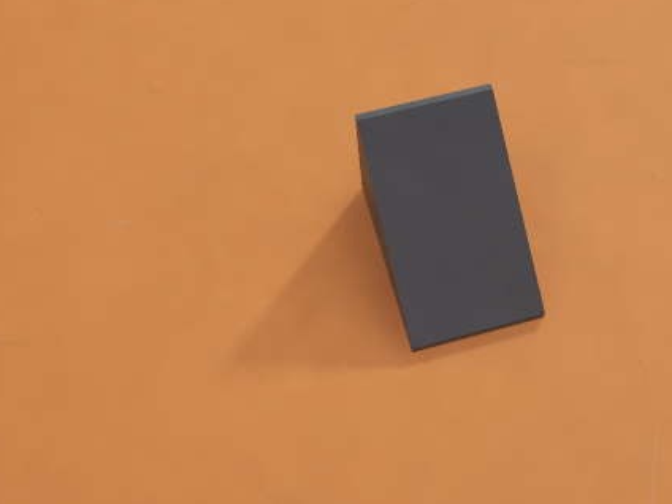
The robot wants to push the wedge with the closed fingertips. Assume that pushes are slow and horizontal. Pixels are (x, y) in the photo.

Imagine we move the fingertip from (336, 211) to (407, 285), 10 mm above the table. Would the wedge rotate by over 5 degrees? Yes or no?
Yes
